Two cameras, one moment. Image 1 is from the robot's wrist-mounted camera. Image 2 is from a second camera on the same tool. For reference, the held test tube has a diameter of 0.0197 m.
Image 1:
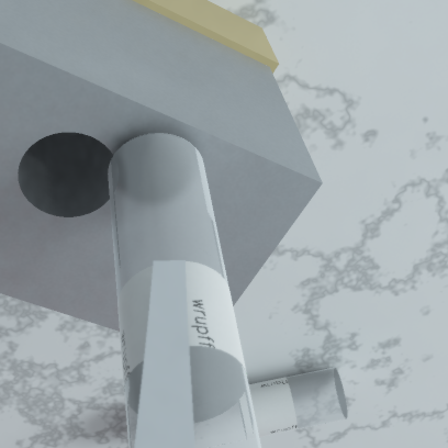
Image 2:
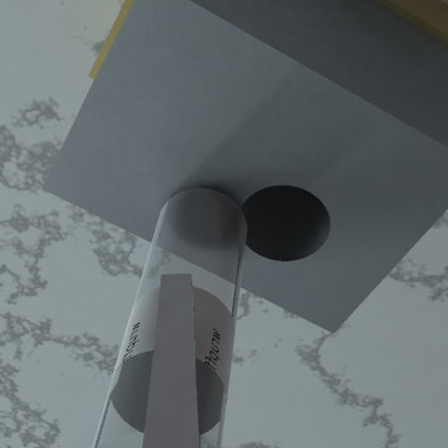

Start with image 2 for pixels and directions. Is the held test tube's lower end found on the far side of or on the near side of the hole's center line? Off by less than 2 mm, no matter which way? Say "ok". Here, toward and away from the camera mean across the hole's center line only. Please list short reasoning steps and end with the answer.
Image 2: tip at [202, 225], hole at [283, 224]
Image 1: tip at [155, 169], hole at [68, 176]
Let g be the gap along the axis, d the offset away from image 2's camera, and s the offset to the right in image 2
s ≈ -17.5 mm
In image 2 it looks 1.7 mm out along the axis: 0.58 g + 0.81 d + 0.06 s = 1.7
In image 1 it looks -0.6 mm out along the axis: 0.53 g - 0.84 d - 0.07 s = -0.6
Solving: g = 0.9 mm, d = 2.7 mm
=> far side
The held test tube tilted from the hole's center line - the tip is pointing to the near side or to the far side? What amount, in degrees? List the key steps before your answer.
Tip at [202, 225]
10 mm back along its center line: [198, 249]
If it were straight, that would be at [197, 253]
The difference has a component of 3.6 px to the near side
At about 3.73 px/mm, that's 3.6 / 3.73 = 1.0 mm
Its tail end leans asin(1.0 / 10) = 6° that way, so its tip points to the far side
=> far side, 6°
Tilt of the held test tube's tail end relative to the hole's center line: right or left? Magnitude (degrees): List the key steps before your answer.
Tip at [202, 225]
10 mm back along its center line: [198, 249]
If it were straight, that would be at [197, 253]
The difference has a component of 0.5 px right
At about 4.72 px/mm, that's 0.5 / 4.72 = 0.1 mm
Its tail end leans asin(0.1 / 10) = 1° that way, so its tip points left
=> right, 1°
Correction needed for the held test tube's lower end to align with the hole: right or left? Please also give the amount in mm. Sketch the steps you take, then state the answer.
Tip at [202, 225], hole at [283, 224]
Gap along the axis ≈ 1.0 mm
Pushed straight in, it lands at [203, 222]
Its miss has a component of 79.5 px left
Scale that way ≈ 4.54 px/mm
Offset = 79.5 / 4.54 = 17.5 mm
=> right, 17.5 mm
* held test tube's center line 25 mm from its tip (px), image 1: [167, 252]
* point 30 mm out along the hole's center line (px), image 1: [73, 266]
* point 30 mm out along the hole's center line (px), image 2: [275, 315]
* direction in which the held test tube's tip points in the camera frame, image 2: [0.10, -0.55, 0.83]
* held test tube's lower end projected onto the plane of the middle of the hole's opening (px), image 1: [155, 167]
